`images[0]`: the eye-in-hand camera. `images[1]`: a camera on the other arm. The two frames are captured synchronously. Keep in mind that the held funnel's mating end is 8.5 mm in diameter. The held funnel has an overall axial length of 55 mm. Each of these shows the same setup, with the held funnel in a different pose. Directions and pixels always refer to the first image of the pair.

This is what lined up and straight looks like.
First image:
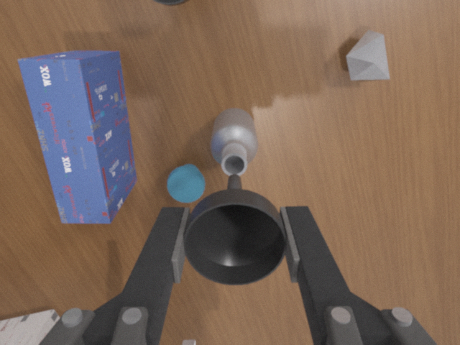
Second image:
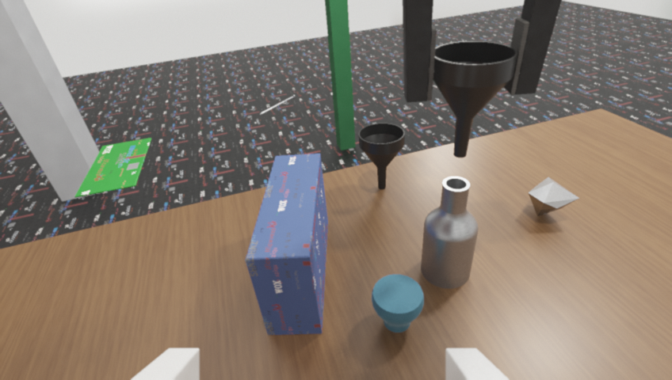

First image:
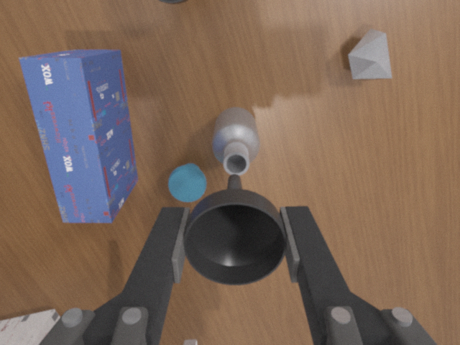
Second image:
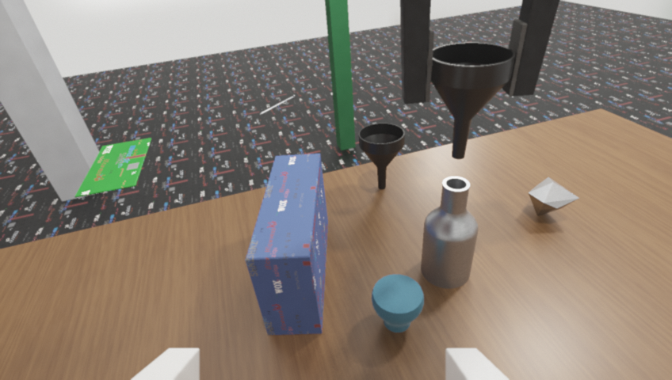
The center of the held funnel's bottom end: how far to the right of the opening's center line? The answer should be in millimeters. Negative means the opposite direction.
-1.2
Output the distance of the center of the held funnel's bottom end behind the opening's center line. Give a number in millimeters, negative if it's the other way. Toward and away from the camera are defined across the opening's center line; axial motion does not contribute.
+0.8
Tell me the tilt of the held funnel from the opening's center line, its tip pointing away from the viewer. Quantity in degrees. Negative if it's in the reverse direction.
0.0
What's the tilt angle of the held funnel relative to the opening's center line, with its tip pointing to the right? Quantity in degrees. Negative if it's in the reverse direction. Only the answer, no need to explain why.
0.0
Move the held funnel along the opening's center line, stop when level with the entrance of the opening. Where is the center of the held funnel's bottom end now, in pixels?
(234, 165)
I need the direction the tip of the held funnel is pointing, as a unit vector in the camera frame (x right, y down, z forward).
[0.01, -0.42, 0.91]

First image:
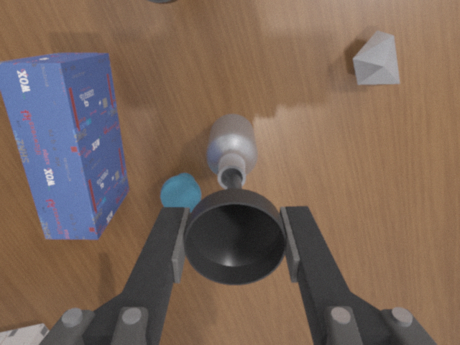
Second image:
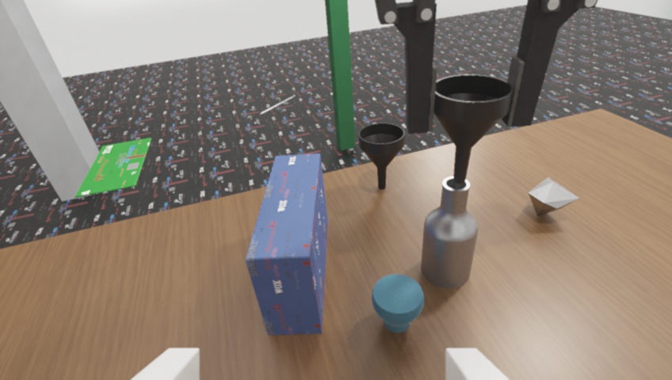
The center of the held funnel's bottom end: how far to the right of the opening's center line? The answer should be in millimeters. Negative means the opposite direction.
+1.5
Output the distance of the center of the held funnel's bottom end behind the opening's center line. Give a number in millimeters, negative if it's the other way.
+0.1
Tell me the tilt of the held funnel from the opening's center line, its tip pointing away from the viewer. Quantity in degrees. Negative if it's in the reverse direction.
+0.2
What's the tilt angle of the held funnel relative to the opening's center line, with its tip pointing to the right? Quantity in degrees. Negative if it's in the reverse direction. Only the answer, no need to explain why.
0.0
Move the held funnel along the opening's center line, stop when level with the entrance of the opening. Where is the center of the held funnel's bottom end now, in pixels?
(234, 178)
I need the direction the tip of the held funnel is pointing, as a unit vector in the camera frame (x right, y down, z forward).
[0.01, -0.42, 0.91]

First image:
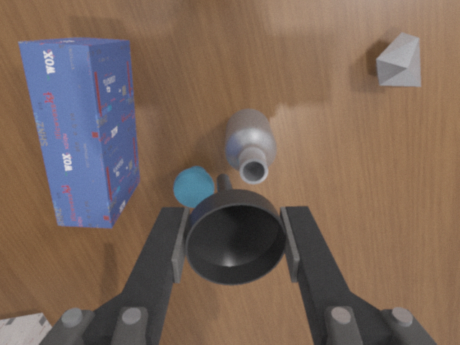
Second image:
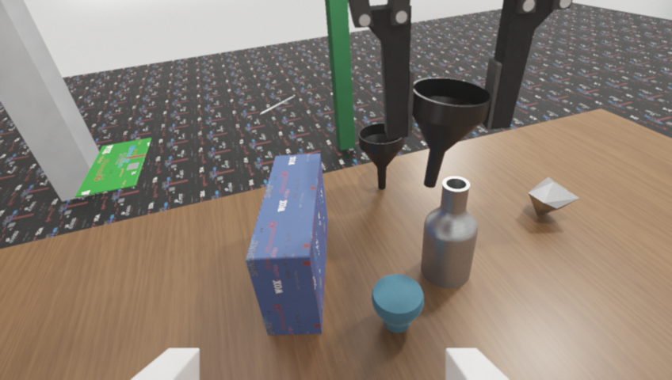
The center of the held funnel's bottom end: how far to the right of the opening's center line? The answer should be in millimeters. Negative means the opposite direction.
-16.4
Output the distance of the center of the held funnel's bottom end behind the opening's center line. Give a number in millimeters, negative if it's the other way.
+2.4
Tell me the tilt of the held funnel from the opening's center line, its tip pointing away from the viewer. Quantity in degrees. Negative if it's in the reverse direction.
-0.8
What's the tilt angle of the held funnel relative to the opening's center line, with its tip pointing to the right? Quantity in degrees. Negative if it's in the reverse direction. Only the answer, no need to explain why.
-7.0
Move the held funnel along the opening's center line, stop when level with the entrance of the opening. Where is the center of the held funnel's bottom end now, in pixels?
(223, 176)
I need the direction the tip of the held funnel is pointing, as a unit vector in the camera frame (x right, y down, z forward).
[-0.11, -0.43, 0.90]
